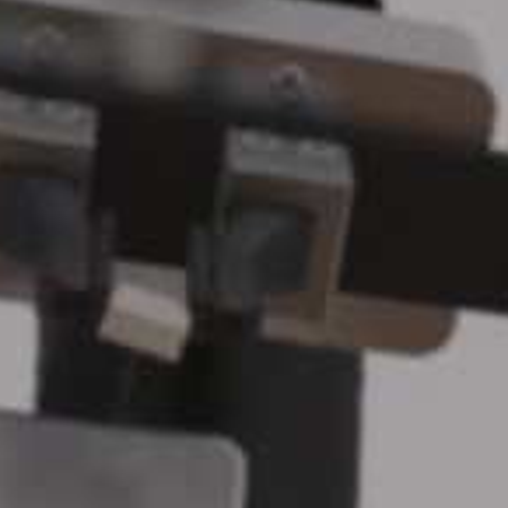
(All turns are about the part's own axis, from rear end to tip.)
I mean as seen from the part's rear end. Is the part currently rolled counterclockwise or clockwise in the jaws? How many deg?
Counterclockwise, 11°
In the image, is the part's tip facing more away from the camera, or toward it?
Toward
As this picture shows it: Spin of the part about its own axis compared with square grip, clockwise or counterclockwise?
Clockwise
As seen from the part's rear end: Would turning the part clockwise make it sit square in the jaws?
Yes
